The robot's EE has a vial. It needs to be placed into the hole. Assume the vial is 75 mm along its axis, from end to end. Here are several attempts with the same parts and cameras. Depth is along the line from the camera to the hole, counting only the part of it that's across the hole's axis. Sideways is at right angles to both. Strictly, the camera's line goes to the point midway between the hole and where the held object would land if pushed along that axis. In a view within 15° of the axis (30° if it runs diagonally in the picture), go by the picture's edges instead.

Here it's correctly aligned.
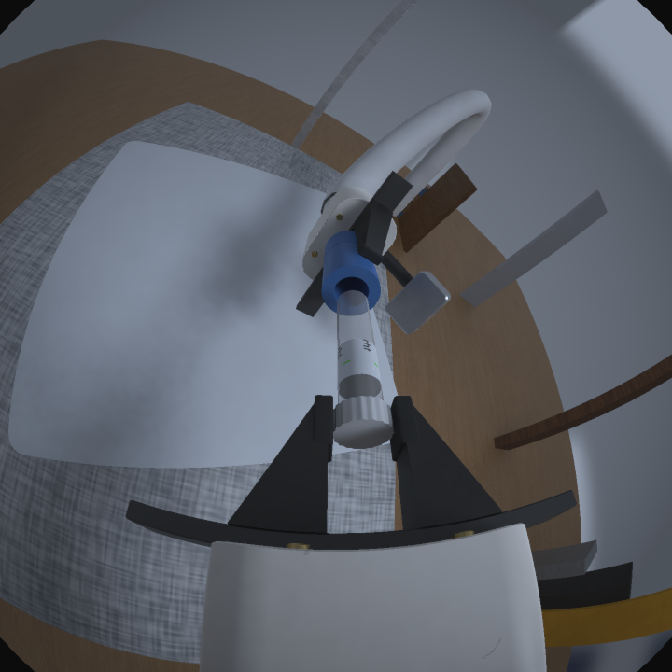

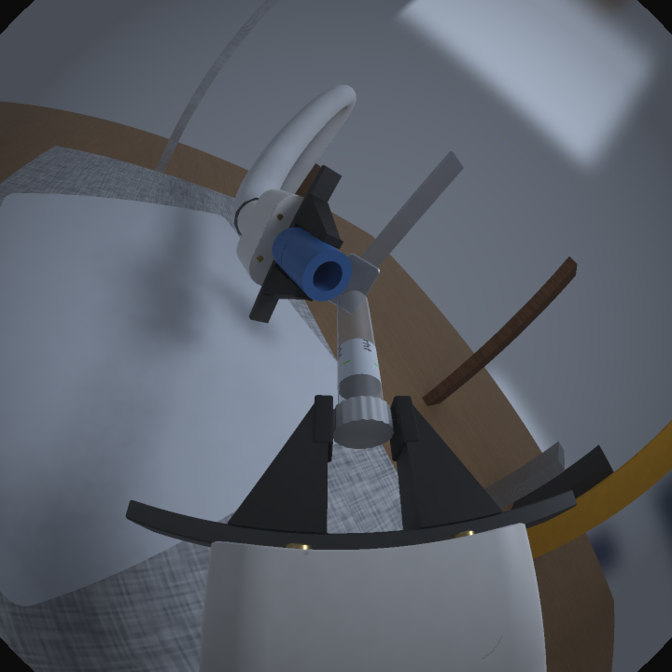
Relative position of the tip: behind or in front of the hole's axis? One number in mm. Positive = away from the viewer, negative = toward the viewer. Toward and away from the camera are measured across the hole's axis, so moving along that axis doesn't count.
2.1

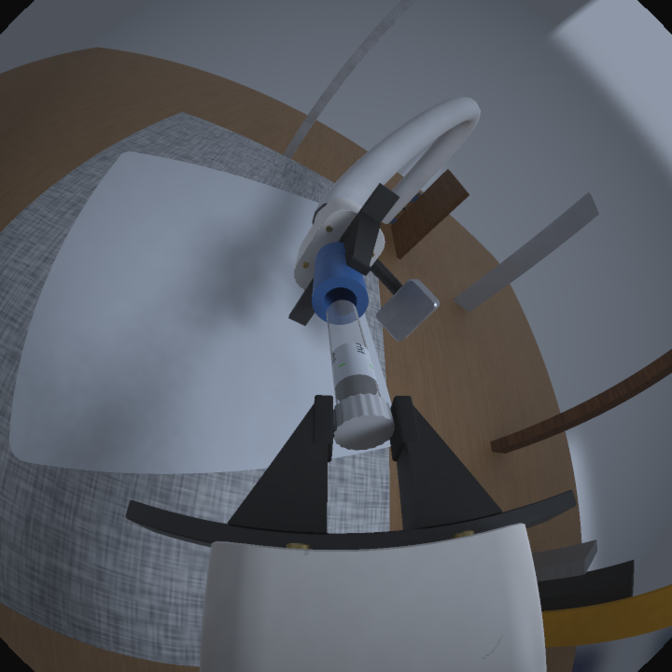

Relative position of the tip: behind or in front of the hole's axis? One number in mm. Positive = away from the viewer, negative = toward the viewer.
-2.0
